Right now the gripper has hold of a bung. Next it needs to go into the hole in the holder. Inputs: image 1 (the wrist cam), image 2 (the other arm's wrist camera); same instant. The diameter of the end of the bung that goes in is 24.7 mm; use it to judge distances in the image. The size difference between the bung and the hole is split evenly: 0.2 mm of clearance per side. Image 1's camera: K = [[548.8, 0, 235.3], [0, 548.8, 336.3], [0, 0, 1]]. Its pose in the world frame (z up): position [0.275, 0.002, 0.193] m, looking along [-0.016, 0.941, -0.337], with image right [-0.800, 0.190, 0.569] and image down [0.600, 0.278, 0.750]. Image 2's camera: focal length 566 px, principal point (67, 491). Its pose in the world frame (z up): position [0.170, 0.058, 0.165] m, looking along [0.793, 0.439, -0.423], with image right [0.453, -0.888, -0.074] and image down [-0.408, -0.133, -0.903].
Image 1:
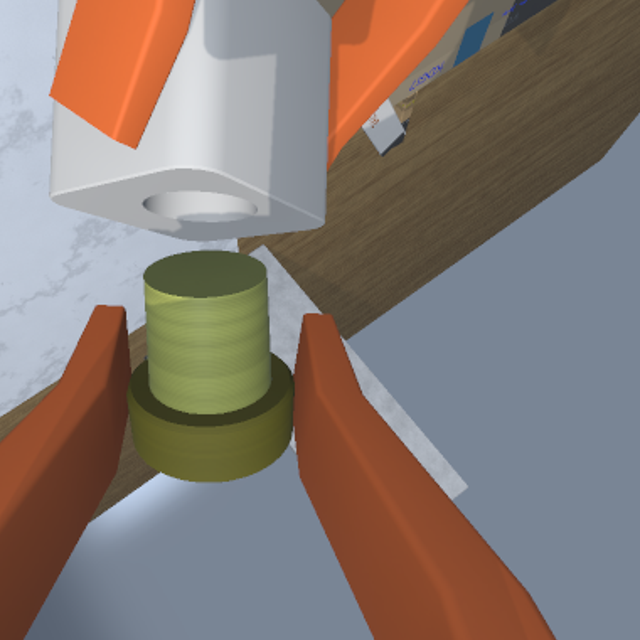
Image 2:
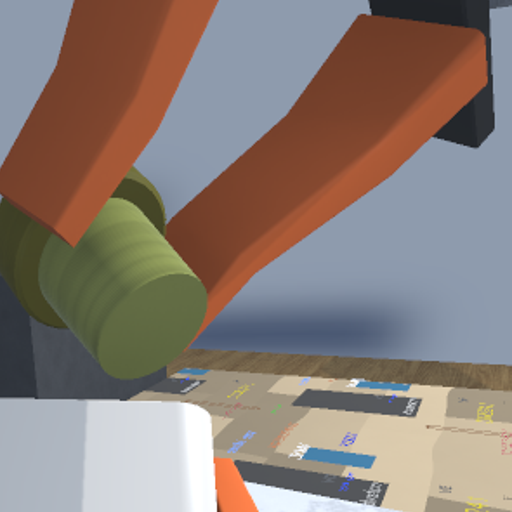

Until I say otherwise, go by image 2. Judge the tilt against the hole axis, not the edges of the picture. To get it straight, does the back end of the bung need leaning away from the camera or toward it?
Toward the camera
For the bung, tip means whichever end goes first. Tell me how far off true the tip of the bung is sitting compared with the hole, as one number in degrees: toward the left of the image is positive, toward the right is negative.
-27.9°
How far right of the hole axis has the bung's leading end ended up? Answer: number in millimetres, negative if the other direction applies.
14.5
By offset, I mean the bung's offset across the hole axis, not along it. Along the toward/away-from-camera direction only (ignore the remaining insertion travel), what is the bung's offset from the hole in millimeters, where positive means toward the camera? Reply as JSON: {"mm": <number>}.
{"mm": 11.6}
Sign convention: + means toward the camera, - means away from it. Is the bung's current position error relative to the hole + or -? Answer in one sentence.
The error is +.
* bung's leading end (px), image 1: (205, 271)
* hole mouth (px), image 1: (200, 208)
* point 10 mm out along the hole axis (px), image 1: (198, 253)
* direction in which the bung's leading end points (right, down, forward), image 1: [-0.02, -0.87, -0.49]
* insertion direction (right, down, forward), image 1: [0.04, -1.00, 0.03]
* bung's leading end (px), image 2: (153, 330)
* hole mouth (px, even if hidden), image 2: (77, 440)
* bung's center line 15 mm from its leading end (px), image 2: (114, 283)
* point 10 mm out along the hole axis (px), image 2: (78, 394)
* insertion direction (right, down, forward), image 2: [-0.01, 0.96, -0.29]
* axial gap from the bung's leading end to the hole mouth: 16.6 mm
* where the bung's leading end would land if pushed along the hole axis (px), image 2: (156, 413)
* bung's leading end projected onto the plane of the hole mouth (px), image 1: (208, 182)
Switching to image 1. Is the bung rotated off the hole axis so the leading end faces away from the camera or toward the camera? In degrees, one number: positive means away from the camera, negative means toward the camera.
-30.6
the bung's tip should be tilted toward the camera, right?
no
